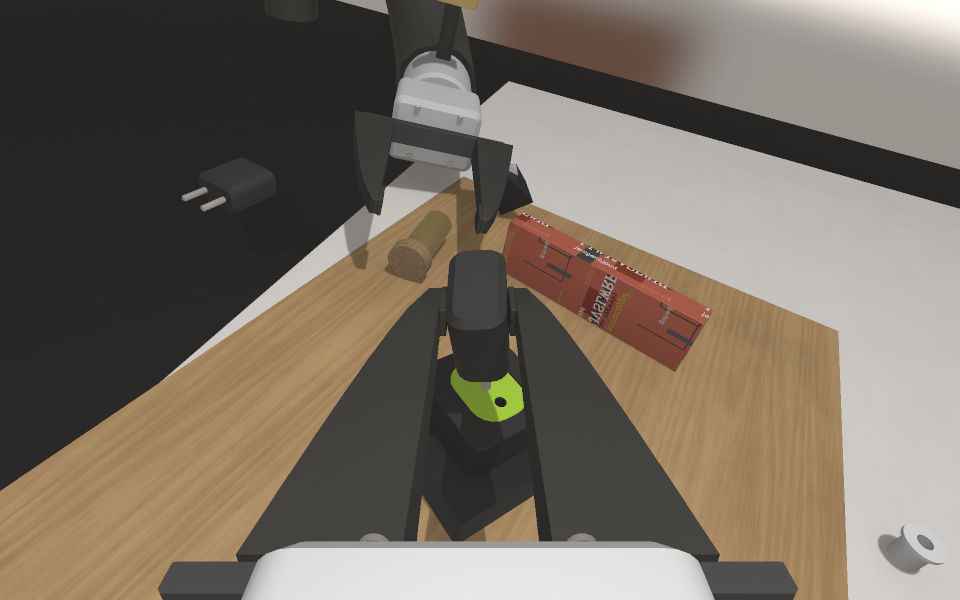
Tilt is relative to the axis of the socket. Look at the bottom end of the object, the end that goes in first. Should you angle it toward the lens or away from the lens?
toward
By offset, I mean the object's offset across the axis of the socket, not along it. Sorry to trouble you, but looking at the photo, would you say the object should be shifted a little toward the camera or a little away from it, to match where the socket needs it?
toward
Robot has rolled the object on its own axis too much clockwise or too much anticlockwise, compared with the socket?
clockwise
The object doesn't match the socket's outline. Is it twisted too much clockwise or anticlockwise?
clockwise
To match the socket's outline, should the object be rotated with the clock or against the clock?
against
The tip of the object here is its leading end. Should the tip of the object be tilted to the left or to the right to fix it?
The tip should be tilted to the left.
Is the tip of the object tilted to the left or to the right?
The tip is tilted to the right.
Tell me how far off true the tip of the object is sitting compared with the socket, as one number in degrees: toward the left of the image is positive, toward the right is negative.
-11.0°
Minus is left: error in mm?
-2.9 mm
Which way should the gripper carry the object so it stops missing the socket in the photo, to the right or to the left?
It should carry it to the right.
